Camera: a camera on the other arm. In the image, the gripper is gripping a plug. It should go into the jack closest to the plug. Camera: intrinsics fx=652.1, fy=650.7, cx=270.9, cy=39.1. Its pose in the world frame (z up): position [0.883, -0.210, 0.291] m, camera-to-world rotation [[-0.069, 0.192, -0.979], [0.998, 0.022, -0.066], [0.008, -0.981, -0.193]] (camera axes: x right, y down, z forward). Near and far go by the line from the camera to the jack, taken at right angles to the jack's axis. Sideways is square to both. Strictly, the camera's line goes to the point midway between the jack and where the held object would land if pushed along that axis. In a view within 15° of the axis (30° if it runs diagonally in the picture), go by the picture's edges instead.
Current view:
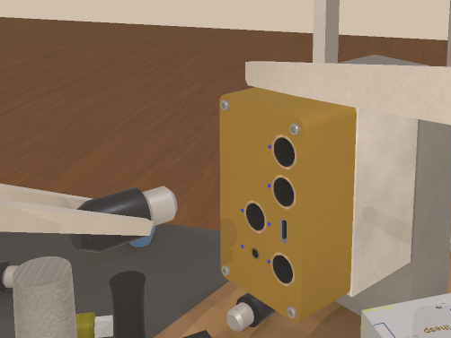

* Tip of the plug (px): x=171, y=201
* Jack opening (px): x=284, y=152
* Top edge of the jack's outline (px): x=279, y=137
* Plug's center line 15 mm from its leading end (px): x=137, y=212
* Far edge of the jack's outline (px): x=275, y=155
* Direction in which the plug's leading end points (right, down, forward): [0.80, -0.13, 0.59]
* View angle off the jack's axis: 49°
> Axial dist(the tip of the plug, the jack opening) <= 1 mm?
No
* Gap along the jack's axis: 70.4 mm
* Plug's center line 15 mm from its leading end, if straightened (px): x=139, y=213
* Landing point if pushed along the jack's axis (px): x=293, y=158
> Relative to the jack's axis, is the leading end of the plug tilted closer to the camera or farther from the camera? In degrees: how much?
Closer, 6°
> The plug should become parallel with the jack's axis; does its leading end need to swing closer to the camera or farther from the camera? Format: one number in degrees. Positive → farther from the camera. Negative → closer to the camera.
6
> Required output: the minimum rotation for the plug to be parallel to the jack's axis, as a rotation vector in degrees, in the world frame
[-1, -1, 6]
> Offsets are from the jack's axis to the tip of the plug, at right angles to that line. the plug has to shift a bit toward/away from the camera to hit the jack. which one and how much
away, 5.2 mm
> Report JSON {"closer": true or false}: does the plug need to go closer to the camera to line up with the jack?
{"closer": false}
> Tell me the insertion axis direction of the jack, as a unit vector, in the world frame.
[-0.73, 0.68, 0.00]
